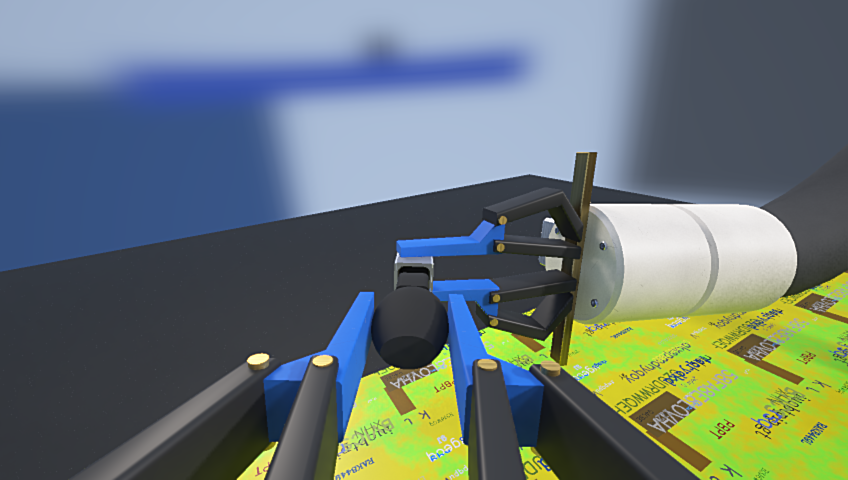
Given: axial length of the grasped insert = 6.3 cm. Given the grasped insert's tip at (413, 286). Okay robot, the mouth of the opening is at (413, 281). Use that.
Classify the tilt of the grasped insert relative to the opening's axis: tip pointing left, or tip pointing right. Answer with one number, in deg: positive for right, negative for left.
0
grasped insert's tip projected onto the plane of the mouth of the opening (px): (413, 281)
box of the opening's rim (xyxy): [398, 267, 428, 296]
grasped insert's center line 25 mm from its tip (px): (411, 306)
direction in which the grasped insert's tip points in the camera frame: [0.00, -0.25, 0.97]
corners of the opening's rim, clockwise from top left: (398, 267), (428, 267), (427, 296), (398, 295)
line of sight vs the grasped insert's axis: 20 degrees
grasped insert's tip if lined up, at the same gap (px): (413, 286)
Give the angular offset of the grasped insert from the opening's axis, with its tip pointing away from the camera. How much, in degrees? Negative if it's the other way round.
0
